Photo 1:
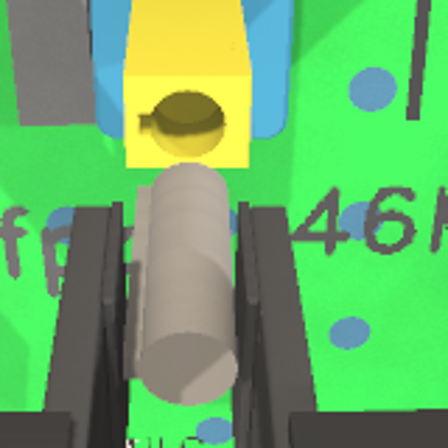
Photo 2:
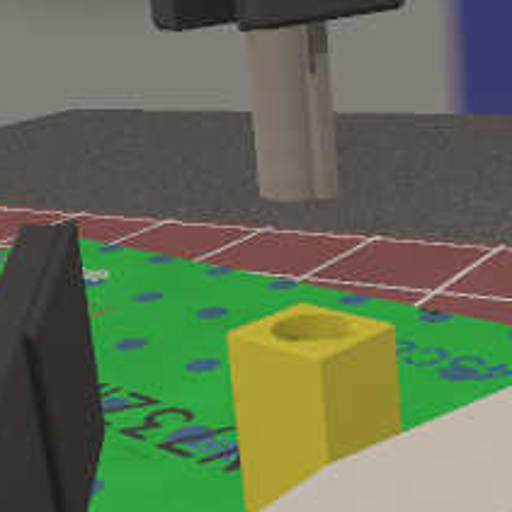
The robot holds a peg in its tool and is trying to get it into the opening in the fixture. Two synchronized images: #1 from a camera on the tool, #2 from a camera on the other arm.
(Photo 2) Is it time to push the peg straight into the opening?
Yes. It's lined up and straight, so slide it straight in.
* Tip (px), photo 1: (189, 195)
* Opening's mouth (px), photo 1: (187, 124)
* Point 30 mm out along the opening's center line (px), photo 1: (189, 256)
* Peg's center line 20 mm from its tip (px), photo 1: (188, 301)
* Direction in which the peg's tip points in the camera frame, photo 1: [0.01, -0.55, 0.83]
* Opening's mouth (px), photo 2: (309, 327)
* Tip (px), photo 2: (296, 191)
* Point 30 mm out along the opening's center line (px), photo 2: (288, 93)
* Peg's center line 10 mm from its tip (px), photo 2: (290, 111)
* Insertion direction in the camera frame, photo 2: [0.08, 0.96, 0.27]
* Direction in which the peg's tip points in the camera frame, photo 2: [0.07, 0.96, 0.28]
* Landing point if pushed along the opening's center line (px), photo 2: (308, 327)
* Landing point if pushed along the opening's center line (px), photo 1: (188, 124)
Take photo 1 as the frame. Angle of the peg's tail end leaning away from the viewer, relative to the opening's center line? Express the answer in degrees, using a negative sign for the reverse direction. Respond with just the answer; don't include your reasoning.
0
